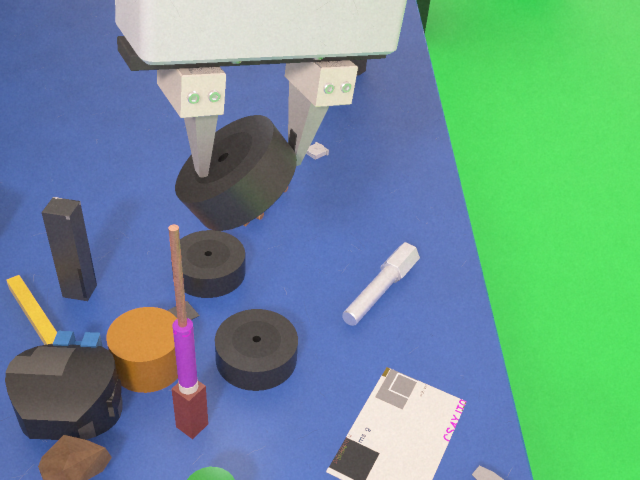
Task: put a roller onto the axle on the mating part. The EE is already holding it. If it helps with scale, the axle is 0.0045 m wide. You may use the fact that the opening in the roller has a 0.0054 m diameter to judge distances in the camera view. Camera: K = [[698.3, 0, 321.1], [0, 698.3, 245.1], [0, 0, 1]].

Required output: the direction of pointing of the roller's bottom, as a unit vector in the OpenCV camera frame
[0.51, 0.62, 0.59]
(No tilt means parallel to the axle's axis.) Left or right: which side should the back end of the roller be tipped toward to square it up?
Right
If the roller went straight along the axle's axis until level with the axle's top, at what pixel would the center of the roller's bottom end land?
[248, 212]
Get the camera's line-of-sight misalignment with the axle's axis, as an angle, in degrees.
50.7
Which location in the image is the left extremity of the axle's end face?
[168, 228]
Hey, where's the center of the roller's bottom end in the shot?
[248, 187]
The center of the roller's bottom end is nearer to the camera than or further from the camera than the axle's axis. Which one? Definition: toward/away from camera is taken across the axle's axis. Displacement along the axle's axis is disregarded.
Further
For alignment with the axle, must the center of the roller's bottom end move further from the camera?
No
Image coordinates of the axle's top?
[173, 227]
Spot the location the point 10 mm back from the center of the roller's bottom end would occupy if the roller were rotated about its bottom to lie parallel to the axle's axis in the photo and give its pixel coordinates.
[248, 168]
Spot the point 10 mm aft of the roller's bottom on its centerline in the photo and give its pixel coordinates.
[235, 171]
